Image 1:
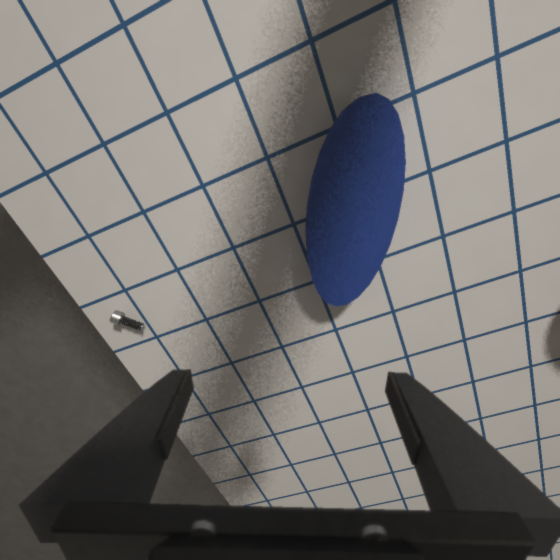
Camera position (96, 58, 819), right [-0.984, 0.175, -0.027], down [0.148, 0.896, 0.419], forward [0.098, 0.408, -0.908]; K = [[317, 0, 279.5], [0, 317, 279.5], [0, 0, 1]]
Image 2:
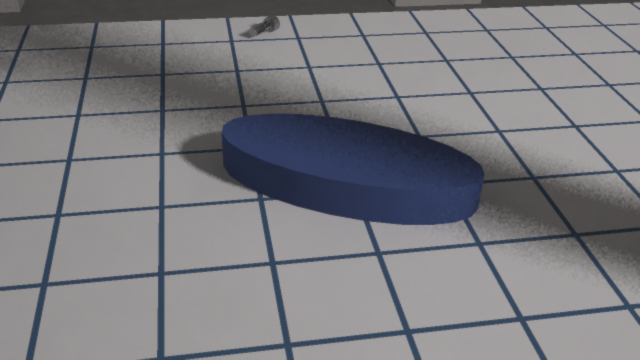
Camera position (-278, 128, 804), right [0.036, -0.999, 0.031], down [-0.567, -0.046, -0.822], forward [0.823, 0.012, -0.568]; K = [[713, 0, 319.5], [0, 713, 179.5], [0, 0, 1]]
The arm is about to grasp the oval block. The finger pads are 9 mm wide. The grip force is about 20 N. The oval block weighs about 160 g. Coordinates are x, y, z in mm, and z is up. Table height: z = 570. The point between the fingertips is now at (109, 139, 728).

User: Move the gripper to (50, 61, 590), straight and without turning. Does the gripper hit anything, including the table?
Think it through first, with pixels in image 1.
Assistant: Path of the gripper's tip: (288, 379) to (360, 124)
Height above the table: 158 mm to 20 mm
Nothing is in the way.
Answer: No.
